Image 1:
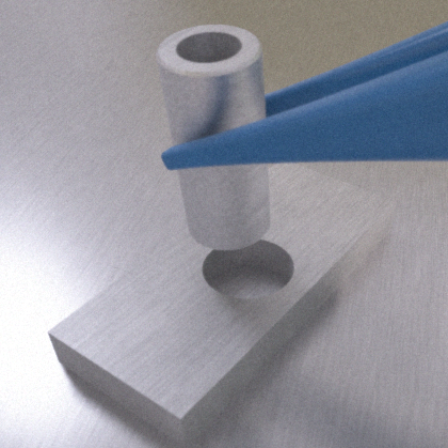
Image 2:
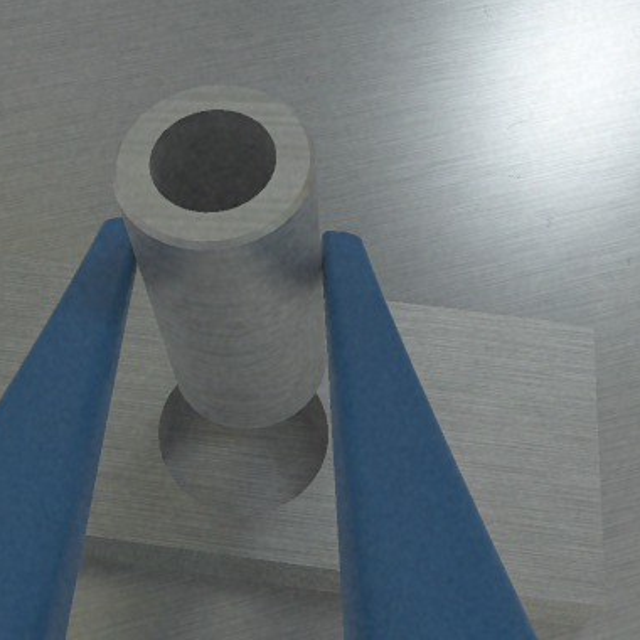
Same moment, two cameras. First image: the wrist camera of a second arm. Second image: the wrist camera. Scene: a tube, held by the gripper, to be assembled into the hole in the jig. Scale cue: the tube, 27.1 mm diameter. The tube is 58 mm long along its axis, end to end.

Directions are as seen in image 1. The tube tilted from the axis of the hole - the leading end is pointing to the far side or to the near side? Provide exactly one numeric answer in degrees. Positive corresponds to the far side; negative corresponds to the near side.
5
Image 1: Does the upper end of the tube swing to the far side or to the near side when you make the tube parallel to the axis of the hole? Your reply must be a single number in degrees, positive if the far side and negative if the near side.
5
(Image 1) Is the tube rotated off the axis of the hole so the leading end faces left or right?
right
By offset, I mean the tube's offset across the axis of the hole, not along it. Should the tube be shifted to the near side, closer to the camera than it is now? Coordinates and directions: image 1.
Yes
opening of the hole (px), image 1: x=248, y=267
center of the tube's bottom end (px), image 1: x=229, y=221
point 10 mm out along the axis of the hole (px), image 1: x=247, y=243
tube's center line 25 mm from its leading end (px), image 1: x=221, y=157
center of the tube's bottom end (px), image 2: x=249, y=356
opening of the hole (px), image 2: x=243, y=430
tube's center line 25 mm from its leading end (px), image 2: x=236, y=285
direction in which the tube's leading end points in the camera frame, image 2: [0.08, 0.54, 0.84]
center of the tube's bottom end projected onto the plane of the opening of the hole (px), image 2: x=248, y=395
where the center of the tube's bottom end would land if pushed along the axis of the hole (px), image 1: x=231, y=259
